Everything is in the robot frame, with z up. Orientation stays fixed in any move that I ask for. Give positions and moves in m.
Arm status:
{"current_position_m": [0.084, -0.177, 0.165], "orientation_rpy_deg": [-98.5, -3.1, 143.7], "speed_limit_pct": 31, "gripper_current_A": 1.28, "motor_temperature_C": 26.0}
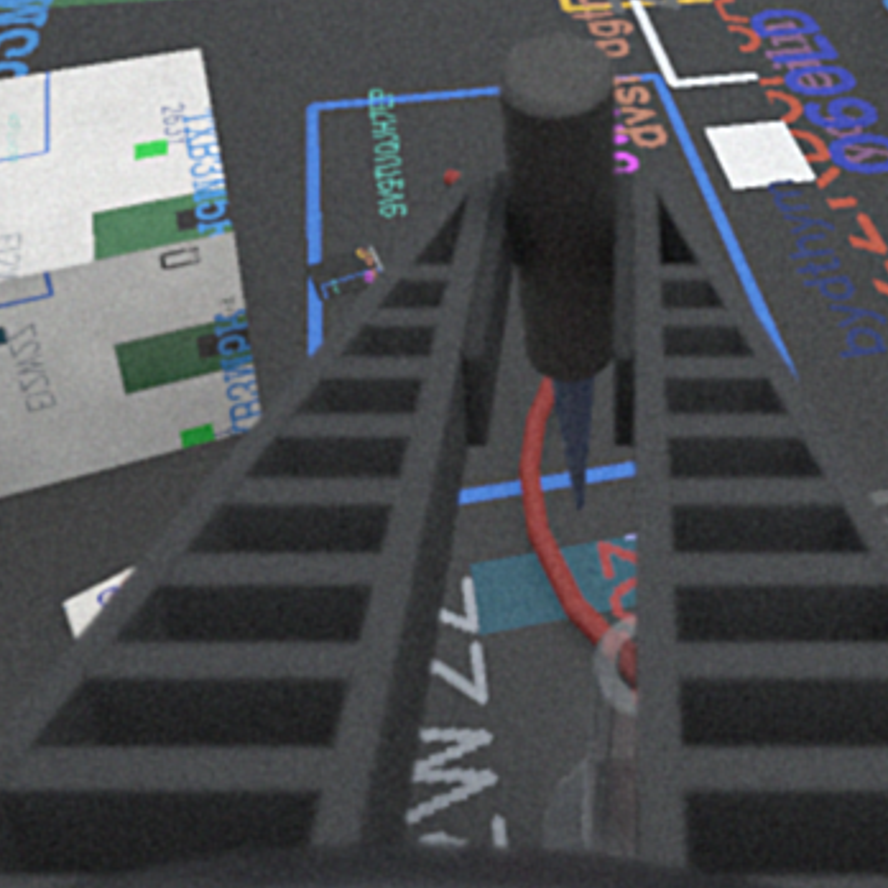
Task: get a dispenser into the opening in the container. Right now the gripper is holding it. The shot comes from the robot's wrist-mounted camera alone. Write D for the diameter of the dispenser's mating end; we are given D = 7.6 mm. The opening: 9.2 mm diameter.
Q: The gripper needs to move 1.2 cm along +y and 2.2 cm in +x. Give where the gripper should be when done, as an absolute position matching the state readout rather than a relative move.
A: [0.106, -0.165, 0.165]
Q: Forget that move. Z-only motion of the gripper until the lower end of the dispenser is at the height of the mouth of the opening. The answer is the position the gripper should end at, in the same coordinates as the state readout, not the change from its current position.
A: [0.084, -0.177, 0.162]
